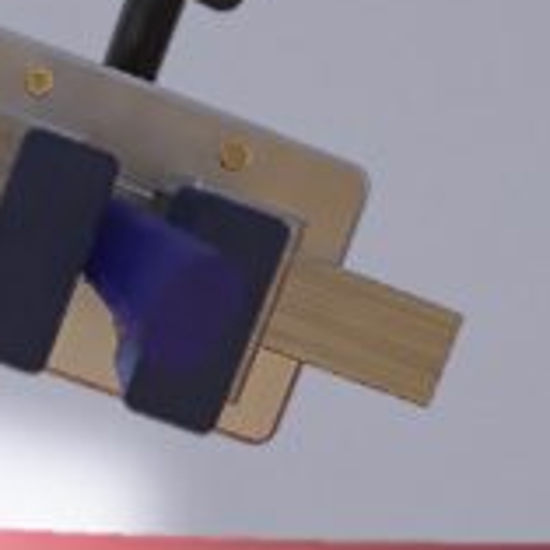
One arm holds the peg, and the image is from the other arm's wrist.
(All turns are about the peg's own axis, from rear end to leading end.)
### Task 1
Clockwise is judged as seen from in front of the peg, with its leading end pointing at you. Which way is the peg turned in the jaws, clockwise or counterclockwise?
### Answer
Clockwise
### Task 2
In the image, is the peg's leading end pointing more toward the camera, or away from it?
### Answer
Toward
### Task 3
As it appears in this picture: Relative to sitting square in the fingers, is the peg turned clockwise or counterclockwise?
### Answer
Clockwise
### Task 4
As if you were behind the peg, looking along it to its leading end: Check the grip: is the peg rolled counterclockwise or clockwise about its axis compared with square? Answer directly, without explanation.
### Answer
Counterclockwise
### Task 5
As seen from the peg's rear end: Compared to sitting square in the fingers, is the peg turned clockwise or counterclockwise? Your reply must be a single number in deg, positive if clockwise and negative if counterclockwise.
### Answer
-15
